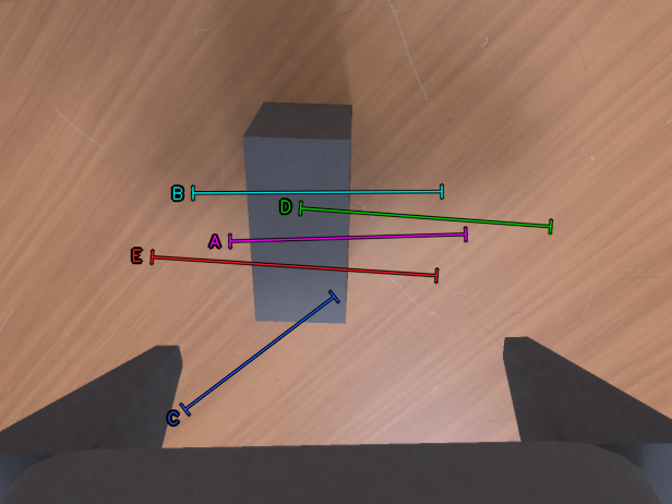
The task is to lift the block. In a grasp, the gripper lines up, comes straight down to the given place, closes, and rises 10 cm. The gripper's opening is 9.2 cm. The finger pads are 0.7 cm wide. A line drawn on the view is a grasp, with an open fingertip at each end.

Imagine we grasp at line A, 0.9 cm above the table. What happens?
It's held firmly, and lifts cleanly.
